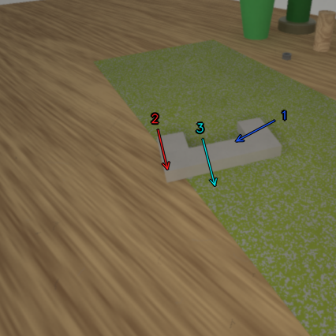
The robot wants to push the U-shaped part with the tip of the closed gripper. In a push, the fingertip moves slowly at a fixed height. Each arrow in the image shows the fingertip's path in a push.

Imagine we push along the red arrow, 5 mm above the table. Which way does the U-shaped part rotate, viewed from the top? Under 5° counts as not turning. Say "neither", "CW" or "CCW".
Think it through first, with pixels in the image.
The push goes from (157, 129) to (167, 169).
In the image, it goes mostly down.
The center of mass is at (220, 149).
The push's line passes left of the center of mass.
Pushing down, left of the center of mass, turns it counterclockwise.
Answer: CCW
